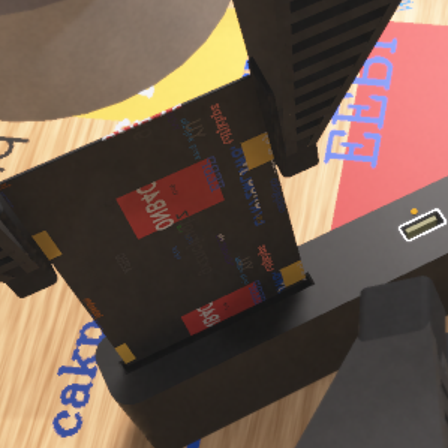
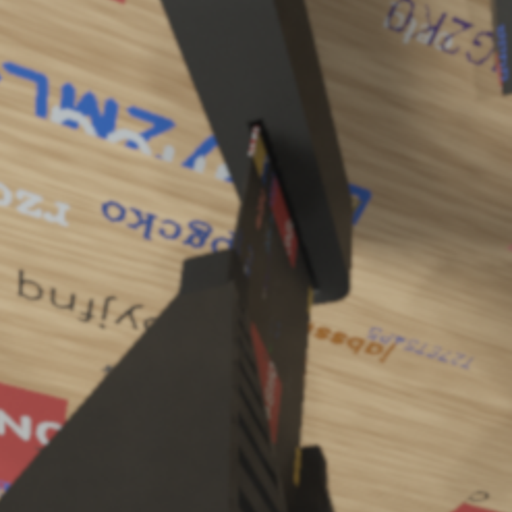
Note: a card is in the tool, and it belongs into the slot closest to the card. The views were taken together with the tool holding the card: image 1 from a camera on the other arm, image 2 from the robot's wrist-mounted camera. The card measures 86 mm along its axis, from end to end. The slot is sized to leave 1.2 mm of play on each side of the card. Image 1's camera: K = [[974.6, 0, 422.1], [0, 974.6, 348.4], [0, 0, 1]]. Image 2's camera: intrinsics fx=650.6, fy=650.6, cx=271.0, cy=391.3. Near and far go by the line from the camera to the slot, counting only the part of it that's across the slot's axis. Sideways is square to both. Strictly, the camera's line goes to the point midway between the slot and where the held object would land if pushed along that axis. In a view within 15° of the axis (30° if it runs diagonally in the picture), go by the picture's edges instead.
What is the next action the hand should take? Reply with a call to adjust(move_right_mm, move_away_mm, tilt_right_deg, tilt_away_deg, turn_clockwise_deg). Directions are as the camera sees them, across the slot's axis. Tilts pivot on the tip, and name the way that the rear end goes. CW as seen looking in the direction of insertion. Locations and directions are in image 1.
adjust(-0.1, -0.2, 0, 0, 0)
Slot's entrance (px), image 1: [218, 322]
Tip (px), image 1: [218, 321]
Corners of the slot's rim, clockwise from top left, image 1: [120, 363], [307, 274], [312, 283], [125, 372]
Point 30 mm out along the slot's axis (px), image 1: [193, 269]
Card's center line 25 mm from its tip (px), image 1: [197, 277]
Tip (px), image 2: [287, 217]
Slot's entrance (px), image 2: [288, 217]
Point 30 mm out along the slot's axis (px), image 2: [278, 294]
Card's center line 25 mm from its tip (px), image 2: [279, 281]
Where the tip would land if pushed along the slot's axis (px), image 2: [287, 216]
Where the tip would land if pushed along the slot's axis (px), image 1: [218, 321]
